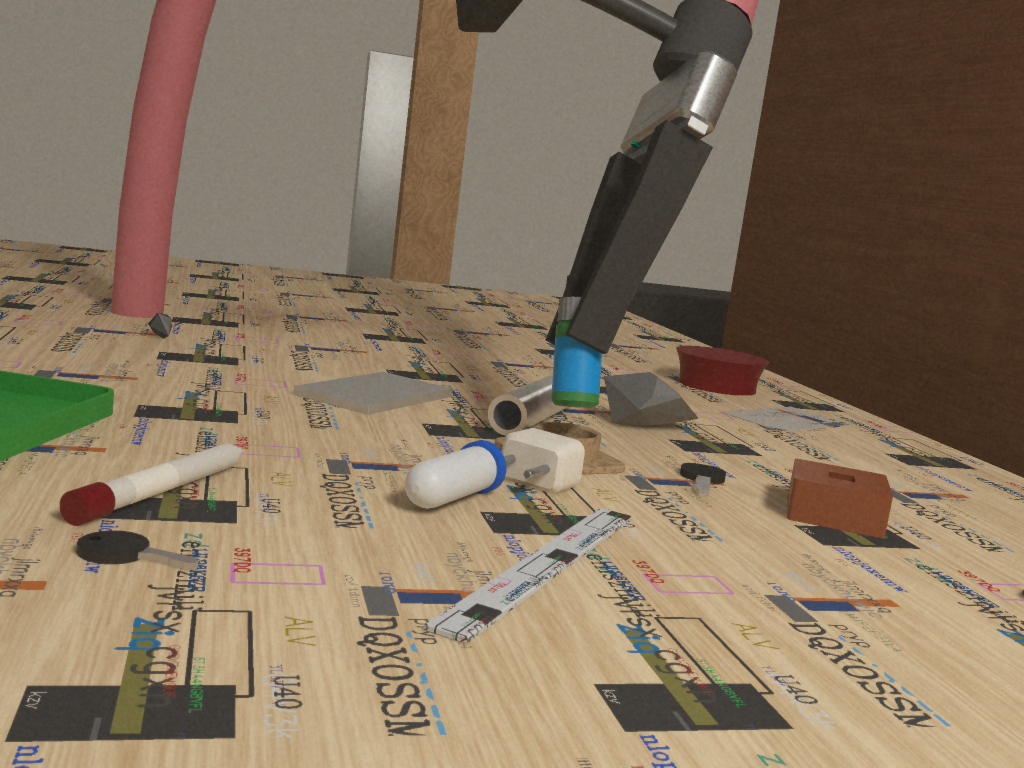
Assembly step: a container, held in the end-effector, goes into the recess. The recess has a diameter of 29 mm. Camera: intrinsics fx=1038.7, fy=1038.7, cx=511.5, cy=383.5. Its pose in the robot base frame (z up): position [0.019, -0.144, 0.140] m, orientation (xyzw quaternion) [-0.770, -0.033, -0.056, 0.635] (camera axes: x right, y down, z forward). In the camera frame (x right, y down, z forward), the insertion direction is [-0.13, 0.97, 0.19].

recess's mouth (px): [568, 430]
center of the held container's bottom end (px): [574, 406]
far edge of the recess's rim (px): [569, 424]
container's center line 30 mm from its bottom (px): [578, 349]
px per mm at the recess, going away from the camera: 0.4
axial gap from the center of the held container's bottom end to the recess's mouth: 14 mm
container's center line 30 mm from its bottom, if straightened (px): [582, 349]
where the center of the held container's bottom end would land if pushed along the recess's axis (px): [571, 432]
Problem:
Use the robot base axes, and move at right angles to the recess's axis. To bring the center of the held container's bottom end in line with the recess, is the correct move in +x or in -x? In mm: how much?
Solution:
-x, 1 mm
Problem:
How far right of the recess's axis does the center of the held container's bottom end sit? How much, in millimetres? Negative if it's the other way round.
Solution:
1
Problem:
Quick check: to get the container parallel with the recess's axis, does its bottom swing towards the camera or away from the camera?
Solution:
away
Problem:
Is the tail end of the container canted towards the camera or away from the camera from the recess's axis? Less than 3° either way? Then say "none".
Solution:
away
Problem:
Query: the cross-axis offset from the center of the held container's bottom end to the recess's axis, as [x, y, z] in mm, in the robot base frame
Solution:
[-1.0, 3.4, 0.0]
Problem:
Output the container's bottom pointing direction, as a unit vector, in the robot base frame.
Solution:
[0.05, -0.27, -0.96]
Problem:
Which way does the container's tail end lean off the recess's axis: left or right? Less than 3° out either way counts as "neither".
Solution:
left
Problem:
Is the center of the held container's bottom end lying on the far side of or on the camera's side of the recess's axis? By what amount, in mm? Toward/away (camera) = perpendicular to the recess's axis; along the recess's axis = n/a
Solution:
Can't tell exactly from this view: somewhere between 11 mm to the camera's side and 0 mm. I'd look again from closer, or from another side.
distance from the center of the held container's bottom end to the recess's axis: 4 mm
